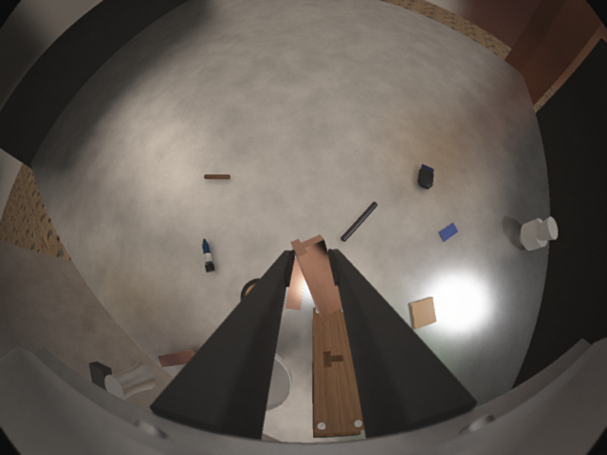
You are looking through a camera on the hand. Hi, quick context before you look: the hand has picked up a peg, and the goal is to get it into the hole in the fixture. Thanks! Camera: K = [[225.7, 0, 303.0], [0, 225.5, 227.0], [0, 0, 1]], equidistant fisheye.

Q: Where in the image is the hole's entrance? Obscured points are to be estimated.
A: (333, 358)

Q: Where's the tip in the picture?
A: (330, 309)

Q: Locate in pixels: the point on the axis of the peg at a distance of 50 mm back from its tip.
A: (311, 251)

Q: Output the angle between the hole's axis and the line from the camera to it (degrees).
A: 28 deg

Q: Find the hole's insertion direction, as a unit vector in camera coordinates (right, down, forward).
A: [0.02, 0.88, 0.48]

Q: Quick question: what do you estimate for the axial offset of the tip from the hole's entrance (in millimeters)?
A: 69.6 mm

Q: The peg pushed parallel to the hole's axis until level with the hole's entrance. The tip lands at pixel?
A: (325, 358)

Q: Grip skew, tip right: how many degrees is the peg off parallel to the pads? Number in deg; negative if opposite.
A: +14

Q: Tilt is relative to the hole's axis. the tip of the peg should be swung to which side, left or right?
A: left

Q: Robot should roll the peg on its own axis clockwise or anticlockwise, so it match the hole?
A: clockwise

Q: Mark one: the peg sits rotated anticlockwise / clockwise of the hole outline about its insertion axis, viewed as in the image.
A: anticlockwise

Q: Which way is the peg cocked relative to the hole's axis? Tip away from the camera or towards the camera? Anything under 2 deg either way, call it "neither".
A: Away

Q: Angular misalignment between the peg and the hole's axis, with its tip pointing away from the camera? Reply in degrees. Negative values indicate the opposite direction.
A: +4

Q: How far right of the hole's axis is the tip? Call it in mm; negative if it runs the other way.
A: -7.0

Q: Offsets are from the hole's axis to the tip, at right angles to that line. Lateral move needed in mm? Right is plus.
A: 7.0 mm
